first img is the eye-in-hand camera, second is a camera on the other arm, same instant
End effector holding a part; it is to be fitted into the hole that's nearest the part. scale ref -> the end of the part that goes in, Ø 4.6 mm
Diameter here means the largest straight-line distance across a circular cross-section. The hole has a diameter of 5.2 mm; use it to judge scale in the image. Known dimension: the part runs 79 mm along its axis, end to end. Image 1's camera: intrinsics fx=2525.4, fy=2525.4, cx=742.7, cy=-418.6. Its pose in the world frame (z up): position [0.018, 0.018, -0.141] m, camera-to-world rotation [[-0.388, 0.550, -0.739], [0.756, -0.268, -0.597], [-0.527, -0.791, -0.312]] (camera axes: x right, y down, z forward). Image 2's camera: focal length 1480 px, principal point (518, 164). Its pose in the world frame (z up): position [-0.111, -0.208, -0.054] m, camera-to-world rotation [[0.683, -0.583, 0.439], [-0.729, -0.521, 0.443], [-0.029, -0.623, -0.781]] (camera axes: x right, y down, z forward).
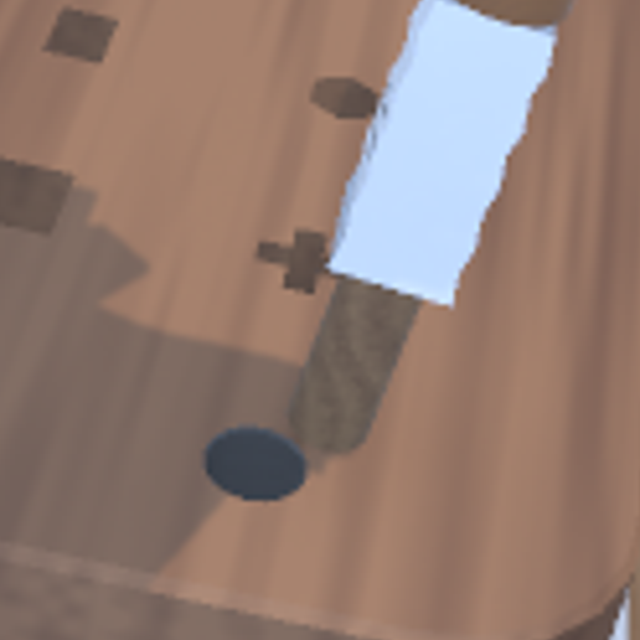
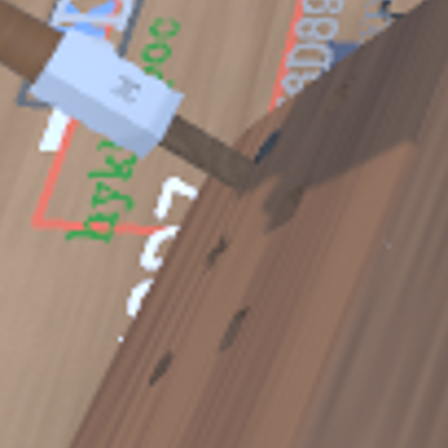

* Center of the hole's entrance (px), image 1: (255, 463)
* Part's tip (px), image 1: (326, 423)
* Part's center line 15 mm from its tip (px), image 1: (414, 202)
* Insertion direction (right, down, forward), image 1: [-0.28, 0.90, 0.34]
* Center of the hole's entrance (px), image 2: (267, 146)
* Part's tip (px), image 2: (242, 174)
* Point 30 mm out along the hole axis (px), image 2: (77, 12)
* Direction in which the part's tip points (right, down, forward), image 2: [0.79, 0.51, 0.34]
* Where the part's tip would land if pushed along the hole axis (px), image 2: (244, 176)
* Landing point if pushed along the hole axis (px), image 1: (325, 428)

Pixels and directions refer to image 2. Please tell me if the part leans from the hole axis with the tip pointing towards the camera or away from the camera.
Towards

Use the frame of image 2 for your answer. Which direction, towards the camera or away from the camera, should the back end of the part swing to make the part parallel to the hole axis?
Towards

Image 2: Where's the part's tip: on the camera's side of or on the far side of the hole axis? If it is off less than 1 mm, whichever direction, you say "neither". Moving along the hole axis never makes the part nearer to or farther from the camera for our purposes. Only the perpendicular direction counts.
neither

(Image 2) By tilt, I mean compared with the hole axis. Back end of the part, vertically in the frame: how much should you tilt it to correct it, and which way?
4°, up

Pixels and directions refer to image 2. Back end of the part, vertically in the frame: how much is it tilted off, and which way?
4°, down

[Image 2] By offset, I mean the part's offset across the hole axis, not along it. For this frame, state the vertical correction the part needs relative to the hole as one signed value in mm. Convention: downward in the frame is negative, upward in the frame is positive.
+5 mm

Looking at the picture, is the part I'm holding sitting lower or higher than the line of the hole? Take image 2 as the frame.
lower
